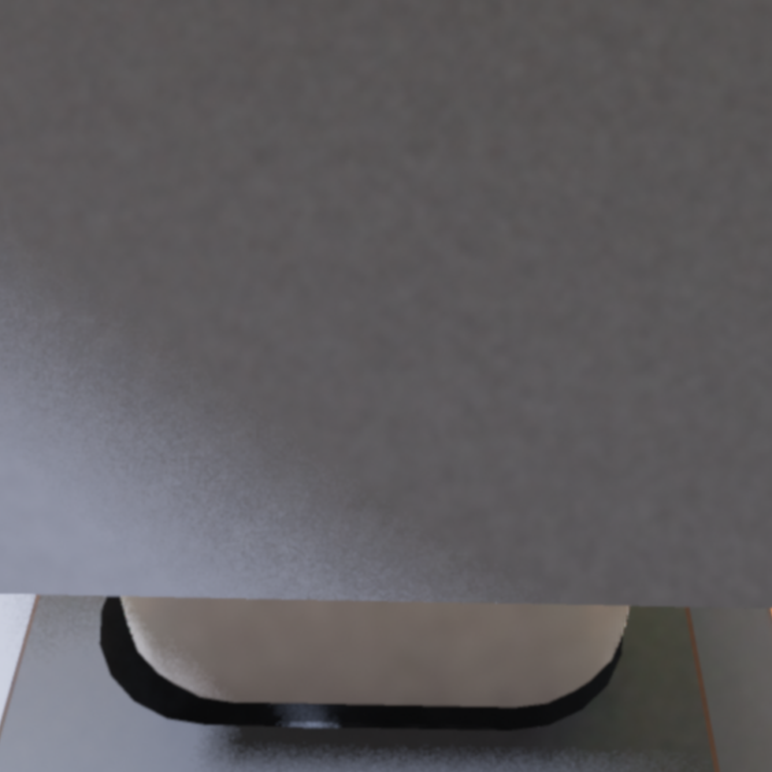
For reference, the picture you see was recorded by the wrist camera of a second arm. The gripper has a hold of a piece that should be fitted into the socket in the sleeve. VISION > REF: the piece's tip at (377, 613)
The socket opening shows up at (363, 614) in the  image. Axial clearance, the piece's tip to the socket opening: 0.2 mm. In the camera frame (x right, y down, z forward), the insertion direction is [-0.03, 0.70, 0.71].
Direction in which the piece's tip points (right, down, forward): [-0.03, 0.70, 0.71]
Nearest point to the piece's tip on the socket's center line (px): (363, 613)
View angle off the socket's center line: 33 deg

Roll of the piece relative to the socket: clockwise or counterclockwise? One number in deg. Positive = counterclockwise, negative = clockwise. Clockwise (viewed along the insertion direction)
0
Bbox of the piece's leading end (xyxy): [144, 530, 607, 706]

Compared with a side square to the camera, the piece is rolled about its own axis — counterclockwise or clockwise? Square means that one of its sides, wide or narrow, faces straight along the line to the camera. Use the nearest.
Clockwise
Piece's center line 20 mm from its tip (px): (377, 360)
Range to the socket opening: 6.8 cm
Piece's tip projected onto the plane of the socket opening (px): (377, 614)
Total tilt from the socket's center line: 0 deg
